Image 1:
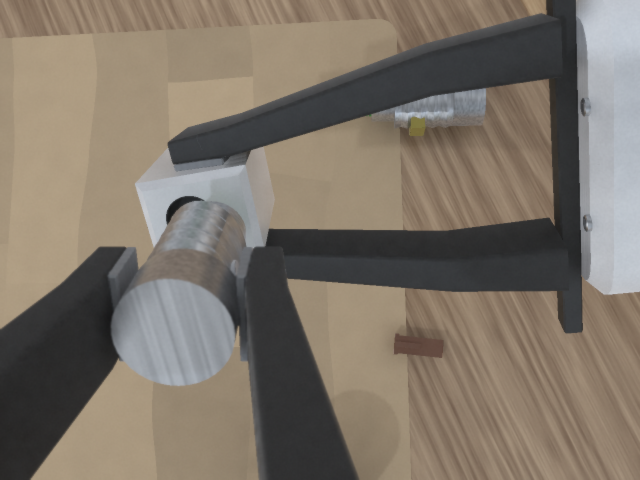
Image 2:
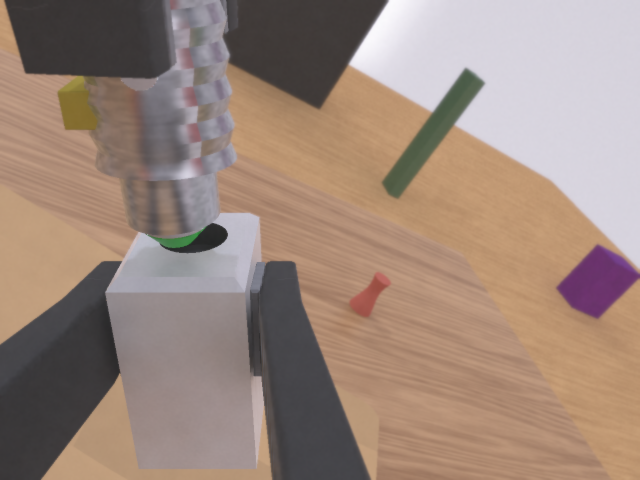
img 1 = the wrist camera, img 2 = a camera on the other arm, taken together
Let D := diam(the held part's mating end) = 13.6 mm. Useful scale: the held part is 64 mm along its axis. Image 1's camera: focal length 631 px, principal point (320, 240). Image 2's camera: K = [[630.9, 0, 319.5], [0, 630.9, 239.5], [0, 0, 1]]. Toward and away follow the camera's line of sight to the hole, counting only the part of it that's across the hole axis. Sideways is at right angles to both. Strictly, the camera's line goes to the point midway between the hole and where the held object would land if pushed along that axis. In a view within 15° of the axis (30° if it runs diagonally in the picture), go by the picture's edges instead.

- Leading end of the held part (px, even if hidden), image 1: (216, 224)
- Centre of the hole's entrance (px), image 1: (191, 219)
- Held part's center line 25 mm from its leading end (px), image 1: (203, 258)
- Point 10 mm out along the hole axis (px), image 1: (184, 231)
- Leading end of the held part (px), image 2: (177, 240)
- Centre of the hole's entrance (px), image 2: (193, 236)
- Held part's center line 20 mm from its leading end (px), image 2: (165, 151)
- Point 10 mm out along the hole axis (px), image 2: (189, 196)
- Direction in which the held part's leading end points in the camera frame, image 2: [0.01, 0.88, 0.48]
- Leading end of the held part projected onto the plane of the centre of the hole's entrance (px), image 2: (179, 254)
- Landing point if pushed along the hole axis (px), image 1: (218, 220)
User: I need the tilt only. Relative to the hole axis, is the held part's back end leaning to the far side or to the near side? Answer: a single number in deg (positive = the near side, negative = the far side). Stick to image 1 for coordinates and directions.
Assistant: 0
